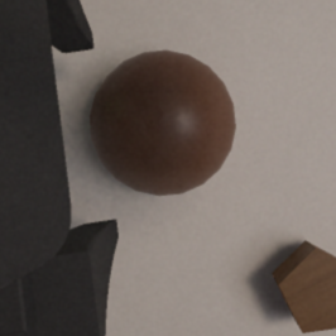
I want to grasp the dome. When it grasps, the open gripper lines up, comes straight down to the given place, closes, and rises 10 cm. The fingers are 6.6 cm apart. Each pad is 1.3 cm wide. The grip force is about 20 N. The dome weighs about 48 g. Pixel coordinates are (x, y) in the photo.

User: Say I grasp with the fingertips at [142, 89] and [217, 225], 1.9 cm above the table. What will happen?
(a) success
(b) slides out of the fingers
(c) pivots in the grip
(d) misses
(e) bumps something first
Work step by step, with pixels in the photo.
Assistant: Way in: a finger hits the dome at [137, 84].
Answer: e
